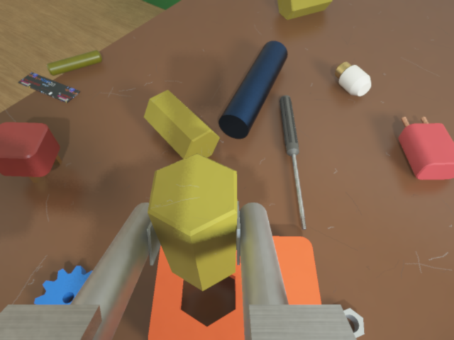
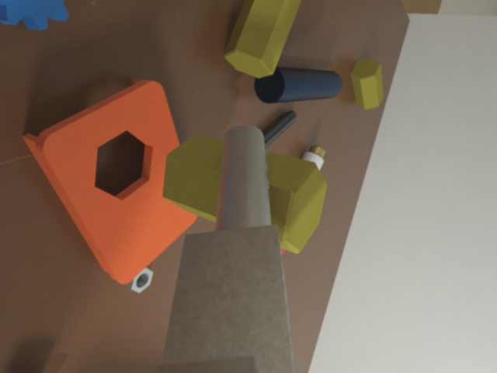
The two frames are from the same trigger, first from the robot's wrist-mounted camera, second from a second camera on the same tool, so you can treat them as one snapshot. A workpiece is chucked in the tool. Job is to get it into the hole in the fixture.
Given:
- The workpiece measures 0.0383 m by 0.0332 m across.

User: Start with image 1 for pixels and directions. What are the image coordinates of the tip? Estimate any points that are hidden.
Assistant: (204, 255)
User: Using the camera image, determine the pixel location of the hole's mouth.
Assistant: (208, 292)
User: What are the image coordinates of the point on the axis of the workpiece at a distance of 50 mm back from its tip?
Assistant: (197, 208)
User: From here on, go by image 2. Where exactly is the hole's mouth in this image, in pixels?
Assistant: (125, 165)
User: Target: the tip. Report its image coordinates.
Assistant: (188, 172)
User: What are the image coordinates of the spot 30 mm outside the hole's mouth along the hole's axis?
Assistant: (164, 181)
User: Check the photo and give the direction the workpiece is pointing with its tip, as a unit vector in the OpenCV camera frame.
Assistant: [-0.83, -0.25, 0.51]
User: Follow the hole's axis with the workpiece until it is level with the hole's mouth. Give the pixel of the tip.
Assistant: (138, 154)
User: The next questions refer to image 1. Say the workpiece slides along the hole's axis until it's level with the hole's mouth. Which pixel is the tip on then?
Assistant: (207, 277)
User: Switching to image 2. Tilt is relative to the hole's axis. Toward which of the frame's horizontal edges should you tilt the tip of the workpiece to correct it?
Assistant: Toward the top edge
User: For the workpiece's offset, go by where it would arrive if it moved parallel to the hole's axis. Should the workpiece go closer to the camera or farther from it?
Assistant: Closer
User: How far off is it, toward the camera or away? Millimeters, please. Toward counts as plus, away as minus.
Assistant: -5 mm
